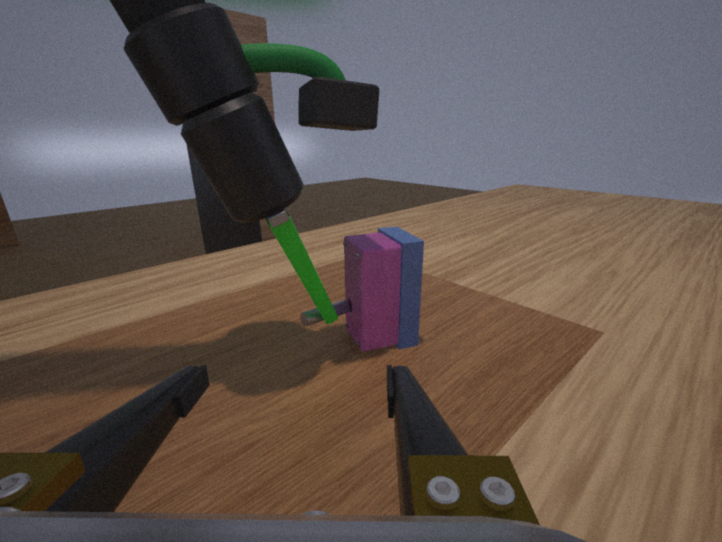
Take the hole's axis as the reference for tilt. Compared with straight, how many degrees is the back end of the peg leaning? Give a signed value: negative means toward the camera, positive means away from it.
-19.4°
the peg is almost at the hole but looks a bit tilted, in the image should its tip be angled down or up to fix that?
its tip should be angled down.
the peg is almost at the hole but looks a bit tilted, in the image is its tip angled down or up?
its tip is angled up.
